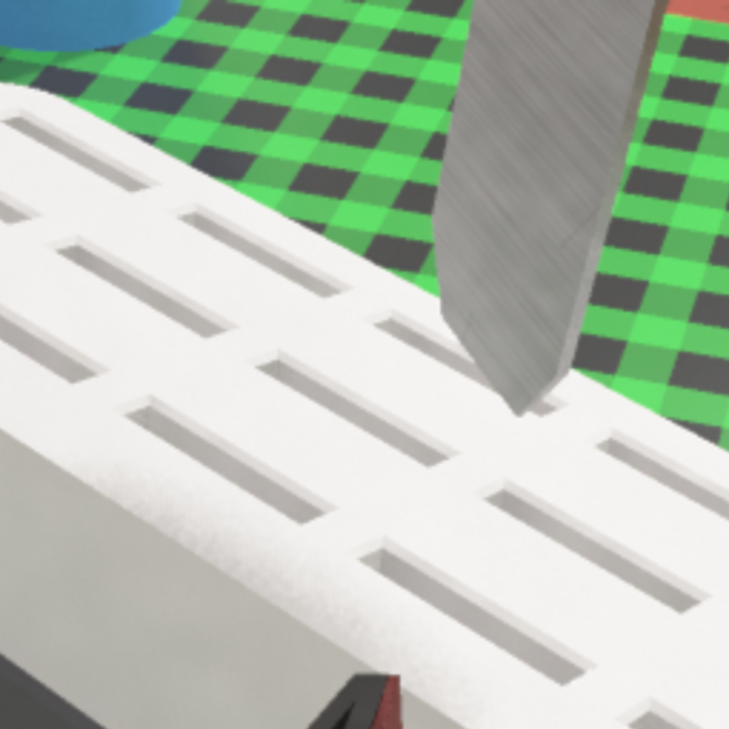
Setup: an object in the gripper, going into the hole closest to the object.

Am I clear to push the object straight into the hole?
No. Swing the object's back end 4 degrees left and 6 degrees to the far side, pivoting on its leading end. Roll it 21 degrees counterclockwise, as seen from its back end. Shift the object 2 mm right and 2 mm to the near side. Then slide it straight in.
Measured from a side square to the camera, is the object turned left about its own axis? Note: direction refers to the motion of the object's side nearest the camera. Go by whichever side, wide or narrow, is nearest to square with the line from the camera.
no
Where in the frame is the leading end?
[481, 366]
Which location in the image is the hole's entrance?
[469, 608]
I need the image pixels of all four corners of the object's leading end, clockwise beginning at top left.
[441, 317], [447, 317], [522, 416], [516, 417]
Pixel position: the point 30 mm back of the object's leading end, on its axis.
[549, 66]
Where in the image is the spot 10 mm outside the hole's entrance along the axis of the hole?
[482, 525]
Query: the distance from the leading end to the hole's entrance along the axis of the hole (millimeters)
26 mm
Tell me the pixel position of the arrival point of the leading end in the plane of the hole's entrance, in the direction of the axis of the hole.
[448, 596]
